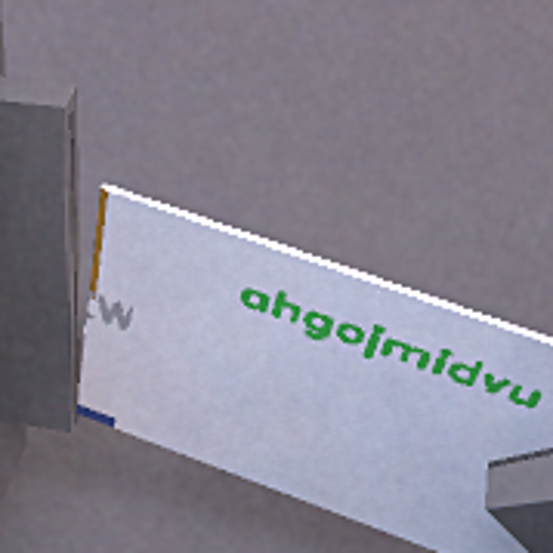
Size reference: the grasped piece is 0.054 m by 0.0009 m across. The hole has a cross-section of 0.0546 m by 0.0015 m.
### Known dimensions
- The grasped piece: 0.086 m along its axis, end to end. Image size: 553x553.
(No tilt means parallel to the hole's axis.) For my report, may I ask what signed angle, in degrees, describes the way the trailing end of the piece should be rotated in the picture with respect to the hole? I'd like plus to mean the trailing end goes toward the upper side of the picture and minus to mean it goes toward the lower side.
+12°

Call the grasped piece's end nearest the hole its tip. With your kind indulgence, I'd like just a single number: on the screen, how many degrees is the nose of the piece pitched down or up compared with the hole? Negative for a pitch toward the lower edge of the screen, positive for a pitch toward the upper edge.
+12°

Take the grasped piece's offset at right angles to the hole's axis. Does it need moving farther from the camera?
Yes.

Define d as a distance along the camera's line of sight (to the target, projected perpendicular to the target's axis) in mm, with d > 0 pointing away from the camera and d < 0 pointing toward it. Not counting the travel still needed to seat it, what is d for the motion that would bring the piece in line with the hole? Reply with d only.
6

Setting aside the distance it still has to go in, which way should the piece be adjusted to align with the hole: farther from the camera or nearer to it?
Farther

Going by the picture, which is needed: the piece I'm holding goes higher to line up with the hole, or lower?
higher

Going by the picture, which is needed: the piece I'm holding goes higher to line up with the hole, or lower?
higher

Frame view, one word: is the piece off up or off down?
down
